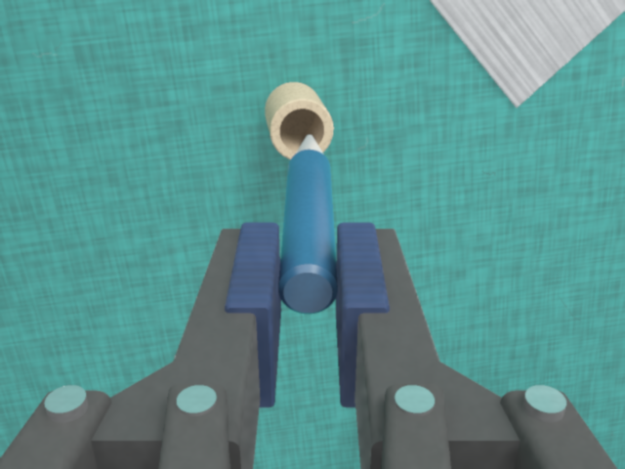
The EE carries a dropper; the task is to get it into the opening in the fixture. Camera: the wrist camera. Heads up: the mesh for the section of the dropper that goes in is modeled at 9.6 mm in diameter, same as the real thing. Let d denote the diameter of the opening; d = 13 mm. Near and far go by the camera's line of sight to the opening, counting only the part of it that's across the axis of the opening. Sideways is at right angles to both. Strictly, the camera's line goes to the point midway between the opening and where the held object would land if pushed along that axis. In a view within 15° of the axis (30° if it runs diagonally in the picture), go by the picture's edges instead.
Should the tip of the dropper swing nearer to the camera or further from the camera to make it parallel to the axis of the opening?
further

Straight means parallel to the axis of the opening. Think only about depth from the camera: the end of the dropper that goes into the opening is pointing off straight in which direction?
Toward the camera

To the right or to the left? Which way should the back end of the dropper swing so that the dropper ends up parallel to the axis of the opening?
right

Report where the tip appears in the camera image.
(309, 137)

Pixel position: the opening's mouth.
(302, 130)

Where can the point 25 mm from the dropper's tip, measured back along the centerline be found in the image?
(309, 175)

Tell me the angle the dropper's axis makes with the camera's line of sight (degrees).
21 deg

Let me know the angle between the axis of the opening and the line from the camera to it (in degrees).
16 deg

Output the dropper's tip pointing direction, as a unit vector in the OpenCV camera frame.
[0.00, -0.49, 0.87]

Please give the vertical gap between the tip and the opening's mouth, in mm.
10.1 mm

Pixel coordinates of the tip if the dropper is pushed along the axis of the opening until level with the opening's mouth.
(305, 128)

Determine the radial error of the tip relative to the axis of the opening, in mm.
1.1 mm
